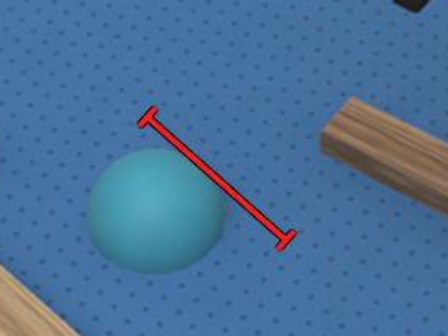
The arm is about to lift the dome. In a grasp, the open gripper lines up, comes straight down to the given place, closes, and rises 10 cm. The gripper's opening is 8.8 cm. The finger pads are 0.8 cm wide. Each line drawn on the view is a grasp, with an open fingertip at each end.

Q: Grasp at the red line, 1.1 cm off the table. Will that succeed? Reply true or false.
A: false
